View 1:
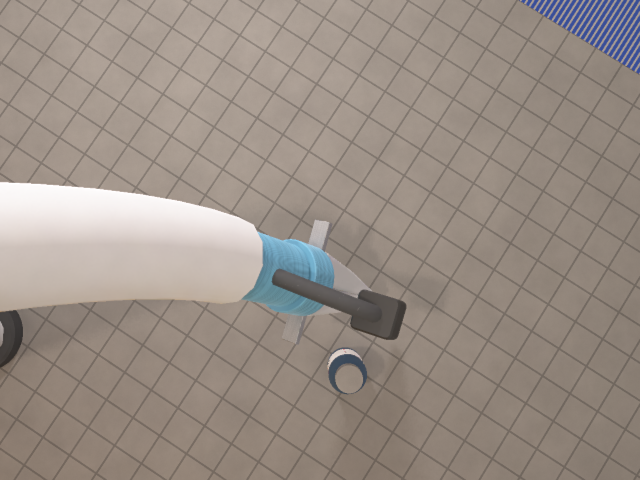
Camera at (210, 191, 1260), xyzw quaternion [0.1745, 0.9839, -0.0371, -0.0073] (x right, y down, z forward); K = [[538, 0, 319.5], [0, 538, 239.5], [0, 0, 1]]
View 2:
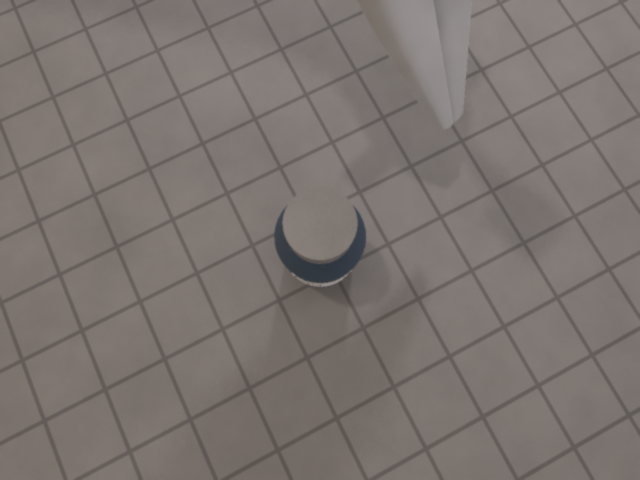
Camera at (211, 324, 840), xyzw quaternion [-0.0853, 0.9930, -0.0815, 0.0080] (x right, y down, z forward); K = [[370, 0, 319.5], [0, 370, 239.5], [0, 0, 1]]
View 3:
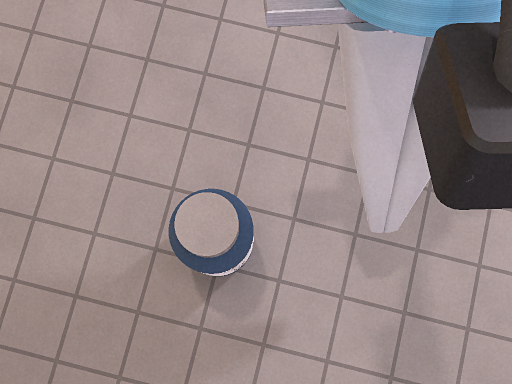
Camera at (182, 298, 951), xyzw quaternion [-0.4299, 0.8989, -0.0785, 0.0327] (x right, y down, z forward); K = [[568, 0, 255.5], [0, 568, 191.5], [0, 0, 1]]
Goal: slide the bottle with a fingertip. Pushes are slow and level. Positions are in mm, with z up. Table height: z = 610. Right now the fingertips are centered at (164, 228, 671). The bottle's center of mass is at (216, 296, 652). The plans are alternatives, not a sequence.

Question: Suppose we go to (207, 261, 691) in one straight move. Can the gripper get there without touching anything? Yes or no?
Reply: Yes

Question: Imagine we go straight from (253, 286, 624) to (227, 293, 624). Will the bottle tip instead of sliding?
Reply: No.

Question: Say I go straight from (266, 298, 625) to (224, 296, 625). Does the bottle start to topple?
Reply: No.
